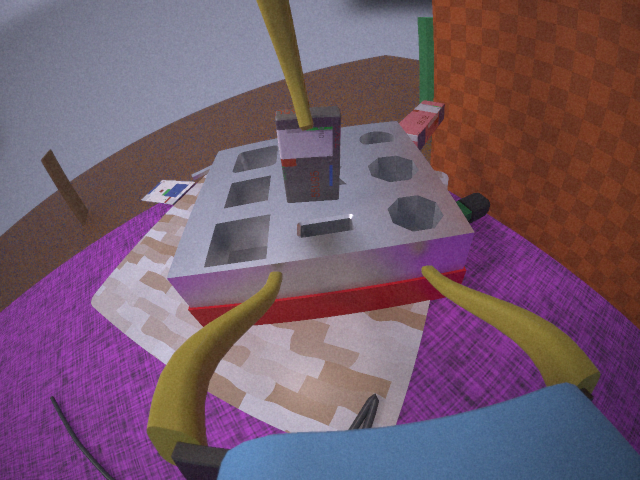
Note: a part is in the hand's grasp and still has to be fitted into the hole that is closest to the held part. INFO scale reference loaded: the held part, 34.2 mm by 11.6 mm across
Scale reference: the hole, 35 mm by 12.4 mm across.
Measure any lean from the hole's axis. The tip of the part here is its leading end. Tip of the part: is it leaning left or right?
Left.
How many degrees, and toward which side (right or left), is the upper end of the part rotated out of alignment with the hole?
5.9° to the right
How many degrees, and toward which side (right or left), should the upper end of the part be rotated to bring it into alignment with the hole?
5.9° to the left
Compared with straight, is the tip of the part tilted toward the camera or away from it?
The tip is tilted 9.1° away from the camera.
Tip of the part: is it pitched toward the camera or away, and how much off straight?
Away, 9.1°
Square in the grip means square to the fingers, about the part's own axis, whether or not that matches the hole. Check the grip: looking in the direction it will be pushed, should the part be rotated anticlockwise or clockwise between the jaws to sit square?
It should be rotated clockwise between the jaws.
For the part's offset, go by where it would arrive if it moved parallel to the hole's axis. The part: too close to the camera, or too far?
Too far
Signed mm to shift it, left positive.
-5.0 mm
